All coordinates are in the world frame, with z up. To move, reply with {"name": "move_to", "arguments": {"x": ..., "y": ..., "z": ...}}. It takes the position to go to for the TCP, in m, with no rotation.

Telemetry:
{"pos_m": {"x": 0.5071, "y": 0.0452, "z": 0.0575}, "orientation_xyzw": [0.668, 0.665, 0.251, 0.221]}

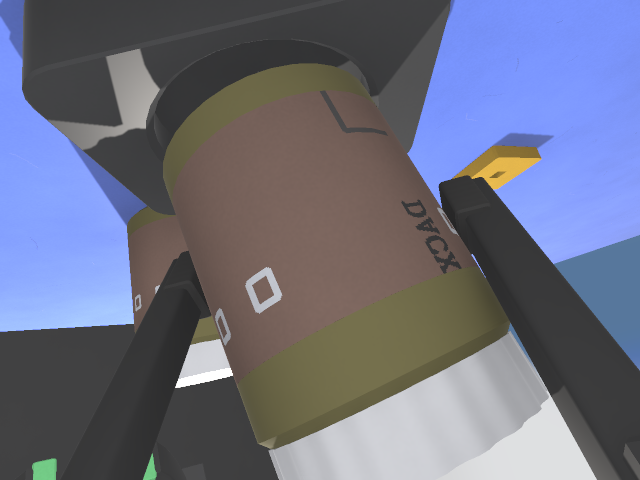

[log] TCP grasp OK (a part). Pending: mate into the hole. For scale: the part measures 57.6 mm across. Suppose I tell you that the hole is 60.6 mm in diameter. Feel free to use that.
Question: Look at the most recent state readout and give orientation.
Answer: [0.668, 0.665, 0.251, 0.221]
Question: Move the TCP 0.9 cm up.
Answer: {"name": "move_to", "arguments": {"x": 0.5071, "y": 0.0452, "z": 0.0665}}
